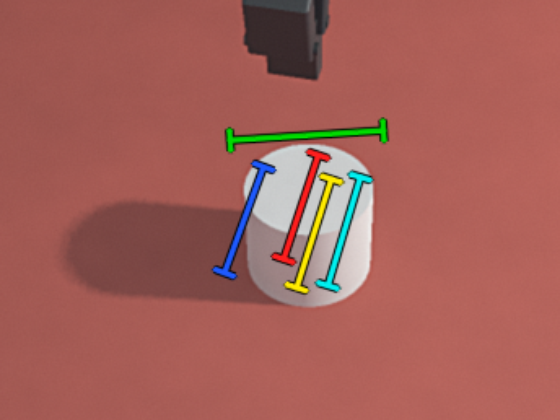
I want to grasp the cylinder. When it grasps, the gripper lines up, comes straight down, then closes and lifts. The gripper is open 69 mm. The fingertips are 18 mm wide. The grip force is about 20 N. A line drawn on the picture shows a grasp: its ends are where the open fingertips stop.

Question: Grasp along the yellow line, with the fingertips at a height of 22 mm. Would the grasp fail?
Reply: No.
